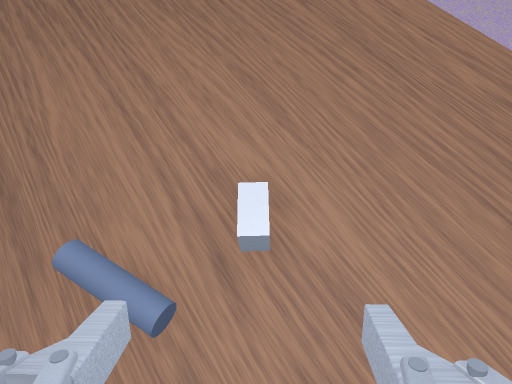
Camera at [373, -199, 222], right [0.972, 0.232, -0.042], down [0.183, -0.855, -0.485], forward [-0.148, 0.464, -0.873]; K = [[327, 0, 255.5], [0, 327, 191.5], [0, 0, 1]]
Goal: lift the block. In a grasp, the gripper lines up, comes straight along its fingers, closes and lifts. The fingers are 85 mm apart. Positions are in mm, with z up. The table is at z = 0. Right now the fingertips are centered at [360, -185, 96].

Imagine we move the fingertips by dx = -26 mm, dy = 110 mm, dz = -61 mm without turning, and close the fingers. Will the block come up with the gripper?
No

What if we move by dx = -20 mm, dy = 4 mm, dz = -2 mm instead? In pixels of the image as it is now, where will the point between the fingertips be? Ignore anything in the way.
[195, 298]

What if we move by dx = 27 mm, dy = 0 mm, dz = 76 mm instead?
[385, 295]

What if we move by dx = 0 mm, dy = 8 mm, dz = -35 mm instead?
[253, 313]

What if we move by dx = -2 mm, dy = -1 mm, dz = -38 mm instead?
[246, 335]

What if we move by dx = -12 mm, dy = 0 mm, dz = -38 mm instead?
[225, 327]

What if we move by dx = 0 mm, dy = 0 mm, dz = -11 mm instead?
[246, 326]

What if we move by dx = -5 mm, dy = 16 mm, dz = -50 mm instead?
[248, 301]
